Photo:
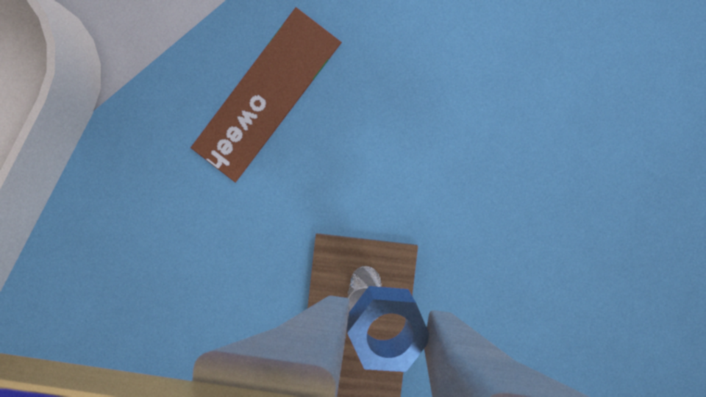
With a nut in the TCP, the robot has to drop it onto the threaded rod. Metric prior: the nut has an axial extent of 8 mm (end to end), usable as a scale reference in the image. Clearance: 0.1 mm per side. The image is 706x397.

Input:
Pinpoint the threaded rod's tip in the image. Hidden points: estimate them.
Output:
(364, 305)
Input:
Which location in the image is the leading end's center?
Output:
(384, 319)
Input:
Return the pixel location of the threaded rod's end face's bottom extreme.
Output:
(364, 323)
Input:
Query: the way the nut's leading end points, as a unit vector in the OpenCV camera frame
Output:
[-0.09, -0.16, 0.98]
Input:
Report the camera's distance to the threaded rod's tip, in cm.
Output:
12.3 cm
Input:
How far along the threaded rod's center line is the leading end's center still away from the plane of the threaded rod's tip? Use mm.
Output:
Can't tell exactly when looking along the axis: roughly 5 to 18 mm. A side view would help.
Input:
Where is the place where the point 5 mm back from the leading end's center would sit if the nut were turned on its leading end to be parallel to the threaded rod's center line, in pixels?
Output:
(384, 326)
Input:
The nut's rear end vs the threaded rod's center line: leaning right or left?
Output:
right
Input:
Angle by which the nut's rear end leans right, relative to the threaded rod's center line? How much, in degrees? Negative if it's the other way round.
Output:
6.7
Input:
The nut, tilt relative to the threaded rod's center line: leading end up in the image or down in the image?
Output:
up
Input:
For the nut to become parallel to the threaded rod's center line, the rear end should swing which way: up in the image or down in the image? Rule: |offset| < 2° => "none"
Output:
up
